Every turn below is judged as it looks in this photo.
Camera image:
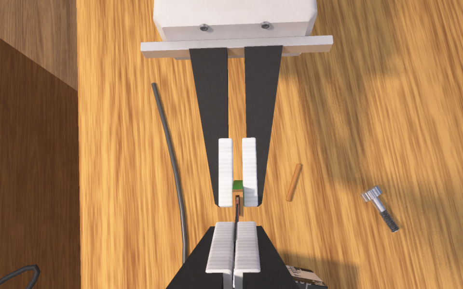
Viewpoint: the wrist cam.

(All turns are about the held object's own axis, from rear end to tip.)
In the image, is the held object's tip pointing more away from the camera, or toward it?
away
